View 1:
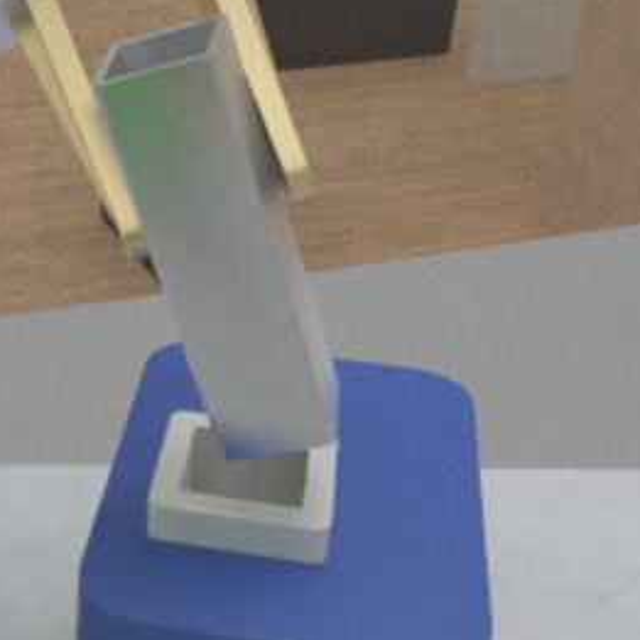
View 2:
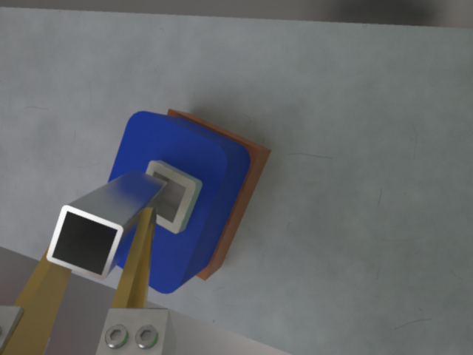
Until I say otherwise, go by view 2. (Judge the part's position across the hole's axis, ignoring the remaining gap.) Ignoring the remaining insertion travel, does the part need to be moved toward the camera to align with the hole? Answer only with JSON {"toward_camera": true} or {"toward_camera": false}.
{"toward_camera": true}
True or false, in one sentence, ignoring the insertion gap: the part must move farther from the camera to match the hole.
False, it must not move farther from the camera.
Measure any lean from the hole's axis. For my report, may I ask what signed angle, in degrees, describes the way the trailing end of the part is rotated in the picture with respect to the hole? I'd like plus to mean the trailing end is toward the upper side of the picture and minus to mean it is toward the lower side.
-10°
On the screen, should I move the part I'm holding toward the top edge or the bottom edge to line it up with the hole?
bottom
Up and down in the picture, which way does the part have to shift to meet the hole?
Down
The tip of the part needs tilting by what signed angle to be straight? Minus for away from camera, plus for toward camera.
+18°
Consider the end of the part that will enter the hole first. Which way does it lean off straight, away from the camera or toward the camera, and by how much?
Away from the camera, 18°
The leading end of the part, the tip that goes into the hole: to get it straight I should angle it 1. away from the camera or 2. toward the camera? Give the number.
2
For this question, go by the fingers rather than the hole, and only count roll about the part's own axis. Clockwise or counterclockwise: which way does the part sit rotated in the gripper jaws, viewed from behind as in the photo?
Clockwise
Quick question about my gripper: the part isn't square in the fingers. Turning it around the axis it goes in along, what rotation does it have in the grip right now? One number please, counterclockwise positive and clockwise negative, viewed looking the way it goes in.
-21°
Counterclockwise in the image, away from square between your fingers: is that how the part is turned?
No
